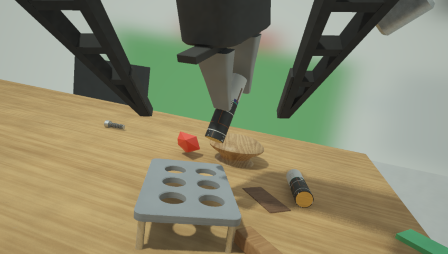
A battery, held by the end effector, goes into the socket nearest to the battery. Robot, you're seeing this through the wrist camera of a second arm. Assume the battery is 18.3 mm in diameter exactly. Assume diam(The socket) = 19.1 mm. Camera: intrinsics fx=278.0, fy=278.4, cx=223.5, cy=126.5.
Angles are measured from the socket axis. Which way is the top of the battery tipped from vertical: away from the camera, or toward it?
away
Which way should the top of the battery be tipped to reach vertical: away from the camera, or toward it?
toward
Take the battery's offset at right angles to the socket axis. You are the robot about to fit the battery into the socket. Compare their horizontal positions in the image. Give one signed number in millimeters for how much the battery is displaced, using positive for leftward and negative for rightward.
-2.9 mm
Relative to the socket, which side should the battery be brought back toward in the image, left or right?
Left
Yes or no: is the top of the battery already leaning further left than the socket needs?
no
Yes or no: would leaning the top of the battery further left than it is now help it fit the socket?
yes
